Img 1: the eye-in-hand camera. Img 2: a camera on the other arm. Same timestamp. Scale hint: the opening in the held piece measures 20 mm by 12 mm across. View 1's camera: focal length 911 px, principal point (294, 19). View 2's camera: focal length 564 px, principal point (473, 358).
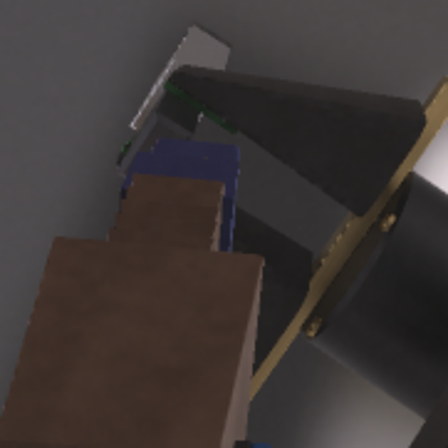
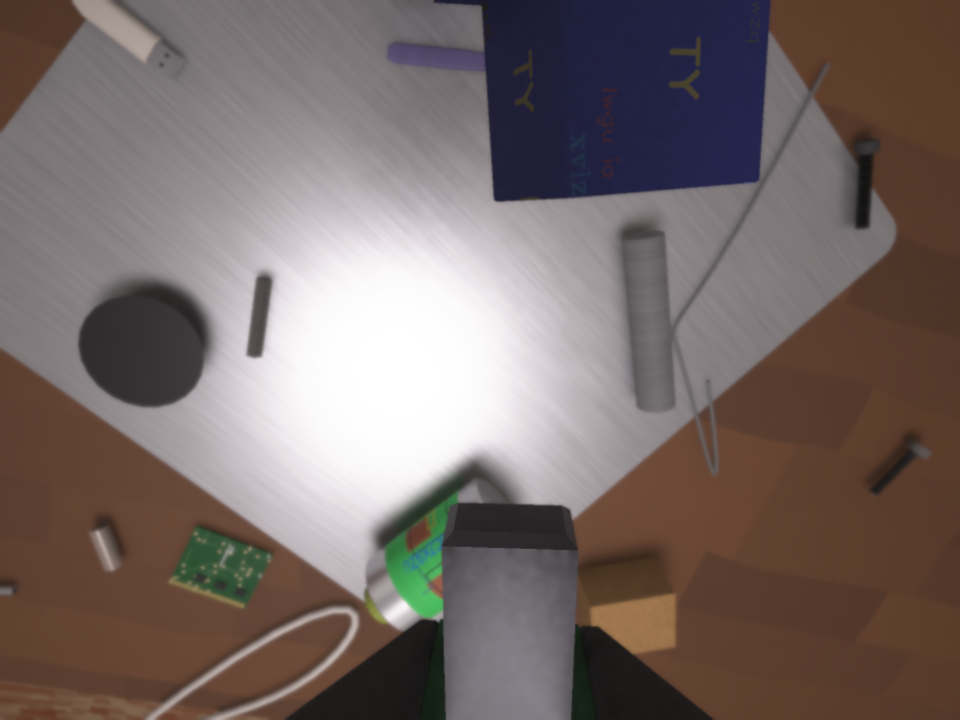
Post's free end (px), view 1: (153, 155)
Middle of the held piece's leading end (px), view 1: (193, 199)
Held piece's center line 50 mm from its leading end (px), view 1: (157, 340)
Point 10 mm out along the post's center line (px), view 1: (148, 168)
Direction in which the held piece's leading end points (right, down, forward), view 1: [0.00, -0.22, 0.98]
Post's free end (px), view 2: (509, 517)
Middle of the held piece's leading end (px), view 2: (621, 192)
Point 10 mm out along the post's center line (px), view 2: (510, 455)
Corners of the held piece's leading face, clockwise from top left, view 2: (489, 202), (656, 188), (764, 182), (569, 198)
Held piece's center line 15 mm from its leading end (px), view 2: (621, 43)
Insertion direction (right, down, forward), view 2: [0.01, 0.97, 0.26]
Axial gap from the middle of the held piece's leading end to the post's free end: 46.2 mm
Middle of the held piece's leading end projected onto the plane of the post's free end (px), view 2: (600, 554)
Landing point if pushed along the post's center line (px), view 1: (209, 134)
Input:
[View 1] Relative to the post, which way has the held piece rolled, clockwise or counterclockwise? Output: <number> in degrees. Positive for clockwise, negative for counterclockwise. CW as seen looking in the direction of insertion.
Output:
-28
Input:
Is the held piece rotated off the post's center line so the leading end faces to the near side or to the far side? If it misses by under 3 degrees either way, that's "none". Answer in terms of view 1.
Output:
Near side
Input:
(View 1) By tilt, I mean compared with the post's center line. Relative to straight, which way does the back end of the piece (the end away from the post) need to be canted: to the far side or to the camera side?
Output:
Camera side
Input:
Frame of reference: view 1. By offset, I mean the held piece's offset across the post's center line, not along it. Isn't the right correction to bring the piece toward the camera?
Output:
No
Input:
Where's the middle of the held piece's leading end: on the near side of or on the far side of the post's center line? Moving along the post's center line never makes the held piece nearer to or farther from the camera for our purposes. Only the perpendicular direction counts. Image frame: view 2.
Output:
Near side
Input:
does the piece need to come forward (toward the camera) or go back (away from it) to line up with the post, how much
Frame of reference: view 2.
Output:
back, 7.8 mm
